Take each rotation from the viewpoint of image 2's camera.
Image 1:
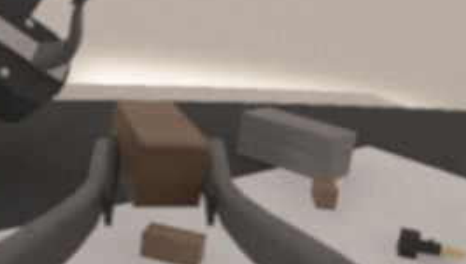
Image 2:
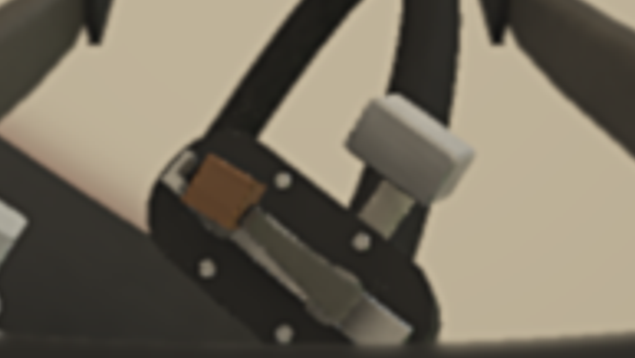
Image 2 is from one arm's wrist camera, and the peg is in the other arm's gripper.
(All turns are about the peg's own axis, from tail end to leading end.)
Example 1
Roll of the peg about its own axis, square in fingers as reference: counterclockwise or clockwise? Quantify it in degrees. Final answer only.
7° counterclockwise
